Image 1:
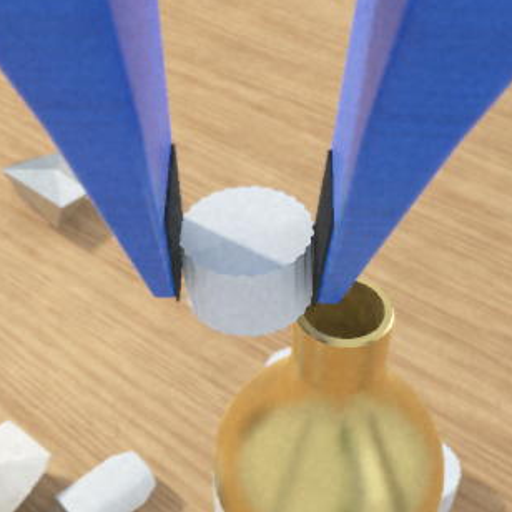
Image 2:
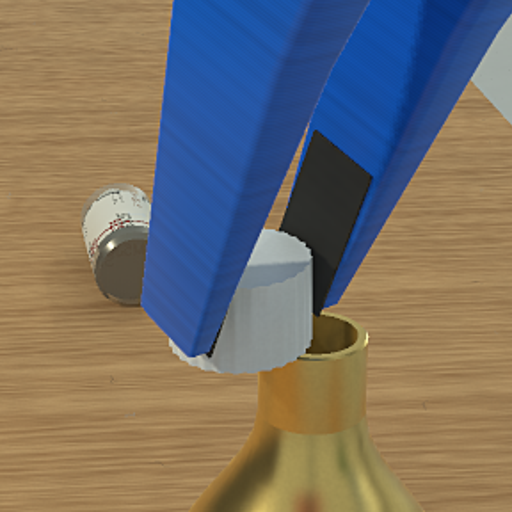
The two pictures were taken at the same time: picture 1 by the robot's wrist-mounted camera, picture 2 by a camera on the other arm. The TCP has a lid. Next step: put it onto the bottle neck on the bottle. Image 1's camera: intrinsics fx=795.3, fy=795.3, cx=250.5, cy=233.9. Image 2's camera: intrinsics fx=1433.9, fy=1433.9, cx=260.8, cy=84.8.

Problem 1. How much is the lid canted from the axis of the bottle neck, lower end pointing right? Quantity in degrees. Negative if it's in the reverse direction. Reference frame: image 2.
1.5
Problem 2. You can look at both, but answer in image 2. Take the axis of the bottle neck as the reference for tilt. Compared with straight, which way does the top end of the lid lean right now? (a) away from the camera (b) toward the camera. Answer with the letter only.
b
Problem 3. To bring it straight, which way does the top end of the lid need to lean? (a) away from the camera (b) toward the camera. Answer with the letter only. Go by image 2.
a
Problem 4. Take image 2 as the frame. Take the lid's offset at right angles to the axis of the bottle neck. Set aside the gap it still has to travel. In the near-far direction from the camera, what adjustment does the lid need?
Move it farther from the camera.
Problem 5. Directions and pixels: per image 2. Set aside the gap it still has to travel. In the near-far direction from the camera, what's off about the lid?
It's too near the camera.
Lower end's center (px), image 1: (250, 288)
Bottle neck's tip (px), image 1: (343, 307)
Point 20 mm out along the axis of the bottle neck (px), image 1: (352, 227)
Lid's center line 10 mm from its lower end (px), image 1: (247, 248)
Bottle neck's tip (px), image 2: (313, 333)
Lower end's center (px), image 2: (240, 337)
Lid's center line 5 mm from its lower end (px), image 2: (239, 310)
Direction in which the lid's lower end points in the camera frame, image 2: [0.01, 0.95, 0.32]
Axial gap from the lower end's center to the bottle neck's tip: 5.2 mm
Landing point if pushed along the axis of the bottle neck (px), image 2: (240, 366)
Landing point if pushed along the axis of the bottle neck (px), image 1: (250, 307)
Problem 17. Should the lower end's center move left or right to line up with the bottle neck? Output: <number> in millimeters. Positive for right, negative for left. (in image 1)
17.6
